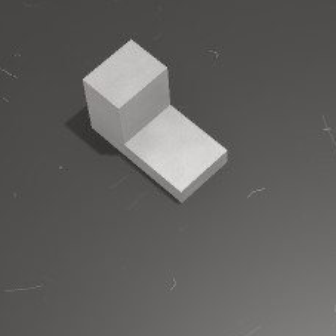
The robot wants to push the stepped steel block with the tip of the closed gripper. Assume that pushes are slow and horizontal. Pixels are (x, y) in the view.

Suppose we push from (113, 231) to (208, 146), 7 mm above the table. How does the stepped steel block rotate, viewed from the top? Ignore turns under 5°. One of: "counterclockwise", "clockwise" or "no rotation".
counterclockwise
